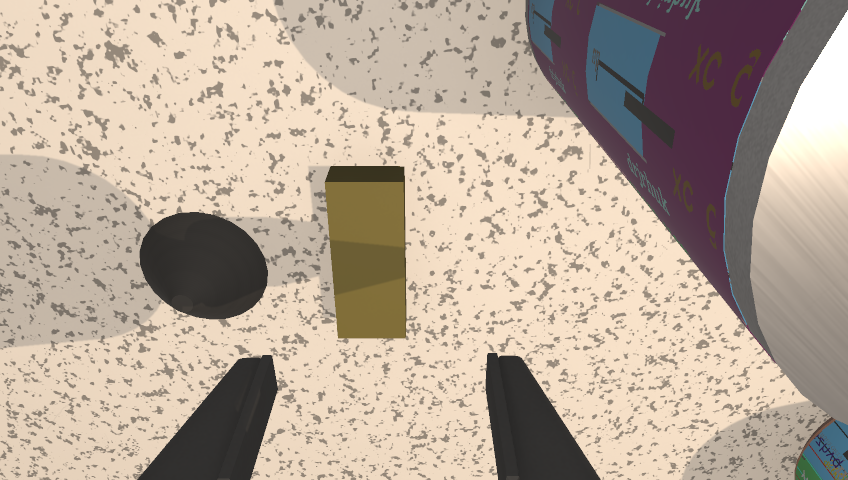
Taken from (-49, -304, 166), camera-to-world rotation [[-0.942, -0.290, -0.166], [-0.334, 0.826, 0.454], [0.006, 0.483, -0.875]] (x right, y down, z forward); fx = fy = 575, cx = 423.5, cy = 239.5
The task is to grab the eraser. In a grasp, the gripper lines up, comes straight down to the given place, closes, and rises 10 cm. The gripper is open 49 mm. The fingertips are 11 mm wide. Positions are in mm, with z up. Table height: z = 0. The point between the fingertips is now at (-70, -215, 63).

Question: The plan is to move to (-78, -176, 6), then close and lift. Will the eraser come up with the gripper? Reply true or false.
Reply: false

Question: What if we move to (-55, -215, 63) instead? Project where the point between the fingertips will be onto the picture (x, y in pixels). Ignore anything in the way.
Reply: (316, 353)
